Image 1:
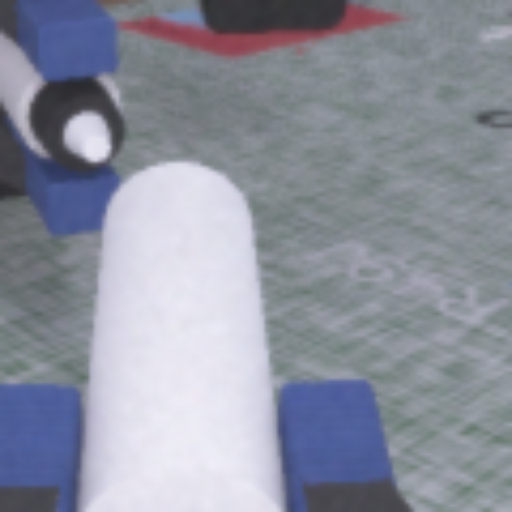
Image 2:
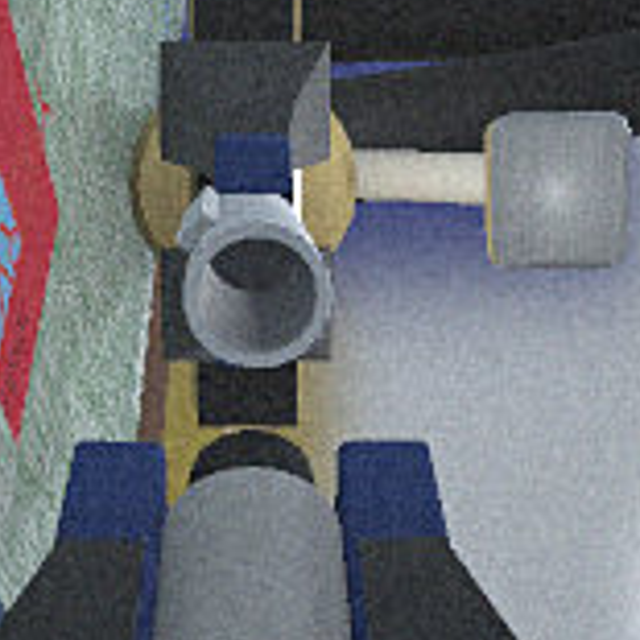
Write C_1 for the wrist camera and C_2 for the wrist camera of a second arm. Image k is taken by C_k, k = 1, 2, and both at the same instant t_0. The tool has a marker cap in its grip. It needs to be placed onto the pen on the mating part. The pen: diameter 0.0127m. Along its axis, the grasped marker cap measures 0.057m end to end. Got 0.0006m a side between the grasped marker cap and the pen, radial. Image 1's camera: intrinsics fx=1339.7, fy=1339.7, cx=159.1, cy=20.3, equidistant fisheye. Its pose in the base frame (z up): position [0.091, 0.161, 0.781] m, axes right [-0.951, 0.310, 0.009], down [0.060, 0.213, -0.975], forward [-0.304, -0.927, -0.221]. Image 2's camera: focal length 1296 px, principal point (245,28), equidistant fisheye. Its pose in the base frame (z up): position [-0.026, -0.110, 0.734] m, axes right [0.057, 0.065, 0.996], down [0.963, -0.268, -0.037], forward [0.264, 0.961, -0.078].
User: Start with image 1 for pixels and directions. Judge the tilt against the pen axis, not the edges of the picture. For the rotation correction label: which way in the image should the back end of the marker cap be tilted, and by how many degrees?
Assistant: Right, 18°
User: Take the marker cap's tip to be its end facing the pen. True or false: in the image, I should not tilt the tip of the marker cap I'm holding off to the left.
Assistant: False
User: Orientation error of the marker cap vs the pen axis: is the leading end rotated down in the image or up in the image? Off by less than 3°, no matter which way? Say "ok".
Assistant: ok
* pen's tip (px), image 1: (96,148)
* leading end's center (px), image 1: (177,228)
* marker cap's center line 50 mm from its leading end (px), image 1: (181,495)
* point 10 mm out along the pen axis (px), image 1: (117,176)
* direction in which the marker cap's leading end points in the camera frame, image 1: [0.01, -0.31, 0.95]
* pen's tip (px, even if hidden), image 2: (251,447)
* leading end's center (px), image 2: (257,295)
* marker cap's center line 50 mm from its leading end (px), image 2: (250,245)
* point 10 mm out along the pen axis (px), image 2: (251,393)
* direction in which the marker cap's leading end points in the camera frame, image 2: [0.01, -0.05, -1.00]
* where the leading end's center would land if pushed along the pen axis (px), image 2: (259,431)
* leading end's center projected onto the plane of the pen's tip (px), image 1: (109,141)
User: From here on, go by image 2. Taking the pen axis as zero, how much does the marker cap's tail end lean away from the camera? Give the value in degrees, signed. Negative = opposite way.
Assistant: 18
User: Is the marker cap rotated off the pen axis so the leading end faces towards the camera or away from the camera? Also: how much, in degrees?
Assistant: towards, 18°
